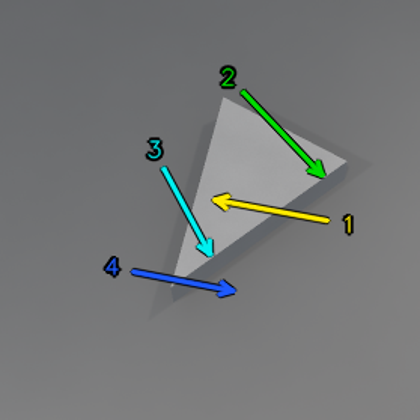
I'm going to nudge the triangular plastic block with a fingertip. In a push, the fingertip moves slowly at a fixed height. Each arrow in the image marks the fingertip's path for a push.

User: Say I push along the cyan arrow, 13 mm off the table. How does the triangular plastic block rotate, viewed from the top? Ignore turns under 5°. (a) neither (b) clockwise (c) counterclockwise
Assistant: c
